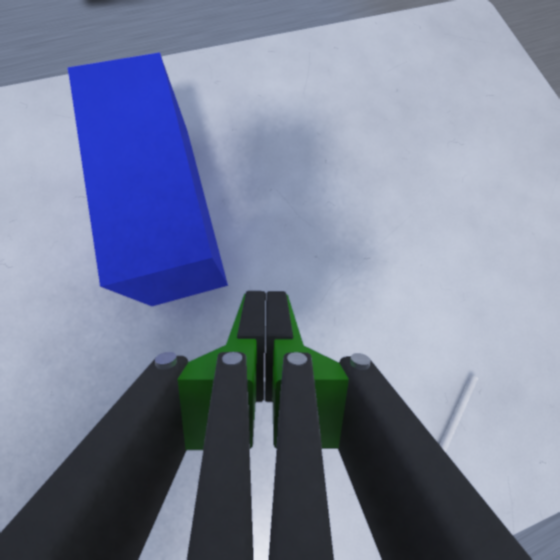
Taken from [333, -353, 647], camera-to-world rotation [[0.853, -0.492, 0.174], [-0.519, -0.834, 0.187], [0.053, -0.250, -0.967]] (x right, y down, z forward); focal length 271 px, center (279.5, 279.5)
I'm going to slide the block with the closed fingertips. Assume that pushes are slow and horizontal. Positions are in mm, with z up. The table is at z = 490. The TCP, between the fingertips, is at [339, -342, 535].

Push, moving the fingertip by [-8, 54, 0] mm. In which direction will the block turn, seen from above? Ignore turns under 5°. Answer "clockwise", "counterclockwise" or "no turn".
no turn

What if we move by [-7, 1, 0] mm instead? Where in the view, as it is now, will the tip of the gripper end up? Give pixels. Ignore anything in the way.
[250, 324]
